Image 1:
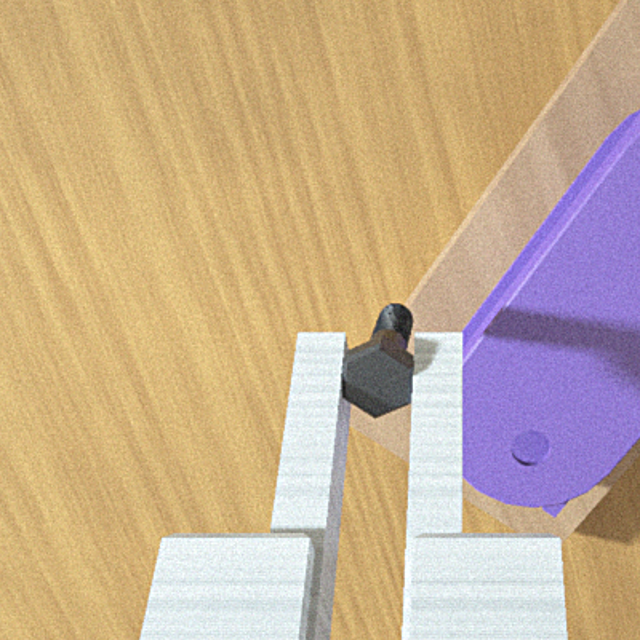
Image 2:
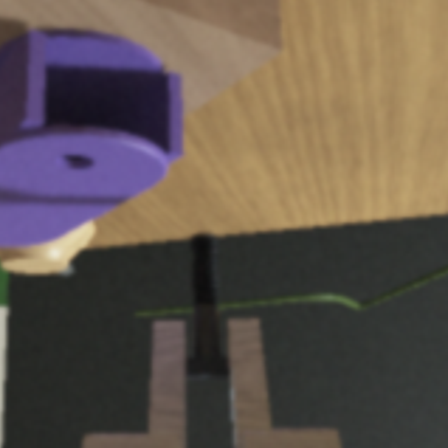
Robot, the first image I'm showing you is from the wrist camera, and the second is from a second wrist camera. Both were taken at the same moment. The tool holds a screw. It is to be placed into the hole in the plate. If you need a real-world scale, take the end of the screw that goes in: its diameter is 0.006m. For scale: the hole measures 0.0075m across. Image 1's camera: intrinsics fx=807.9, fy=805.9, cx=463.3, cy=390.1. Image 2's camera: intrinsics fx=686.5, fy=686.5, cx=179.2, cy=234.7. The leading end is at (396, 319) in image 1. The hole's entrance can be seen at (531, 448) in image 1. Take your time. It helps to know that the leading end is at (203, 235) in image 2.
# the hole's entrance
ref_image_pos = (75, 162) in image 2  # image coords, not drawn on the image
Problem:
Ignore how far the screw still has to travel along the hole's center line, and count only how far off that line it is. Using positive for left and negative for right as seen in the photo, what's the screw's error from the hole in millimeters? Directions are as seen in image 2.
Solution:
-27 mm
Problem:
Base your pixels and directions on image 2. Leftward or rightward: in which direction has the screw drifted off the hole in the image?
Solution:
Rightward
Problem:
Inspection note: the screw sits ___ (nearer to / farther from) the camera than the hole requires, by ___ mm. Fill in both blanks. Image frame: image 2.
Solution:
Farther from, 25 mm
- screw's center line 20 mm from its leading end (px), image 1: (385, 355)
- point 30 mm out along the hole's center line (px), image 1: (546, 528)
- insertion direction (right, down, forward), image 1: [0.00, -0.35, 0.94]
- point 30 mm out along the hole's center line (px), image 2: (72, 317)
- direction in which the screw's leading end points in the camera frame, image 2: [-0.02, -0.96, 0.26]
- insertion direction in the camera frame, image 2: [-0.02, -0.96, 0.26]
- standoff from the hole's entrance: 8 mm
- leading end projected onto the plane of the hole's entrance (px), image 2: (202, 202)
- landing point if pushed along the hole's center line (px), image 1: (399, 307)
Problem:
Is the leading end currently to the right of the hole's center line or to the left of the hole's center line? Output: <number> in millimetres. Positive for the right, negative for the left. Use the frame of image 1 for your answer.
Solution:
-24
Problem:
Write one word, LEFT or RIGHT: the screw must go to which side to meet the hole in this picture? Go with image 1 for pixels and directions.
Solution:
RIGHT
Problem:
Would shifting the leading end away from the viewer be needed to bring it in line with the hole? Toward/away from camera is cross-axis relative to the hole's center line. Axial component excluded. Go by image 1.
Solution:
yes
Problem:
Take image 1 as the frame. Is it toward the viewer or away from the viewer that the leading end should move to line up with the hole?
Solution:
away
